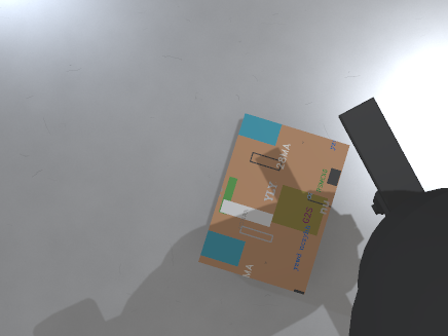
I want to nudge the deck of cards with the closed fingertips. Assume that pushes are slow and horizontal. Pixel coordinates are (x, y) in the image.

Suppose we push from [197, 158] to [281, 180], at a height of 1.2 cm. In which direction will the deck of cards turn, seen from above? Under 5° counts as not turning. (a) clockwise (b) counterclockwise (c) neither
a
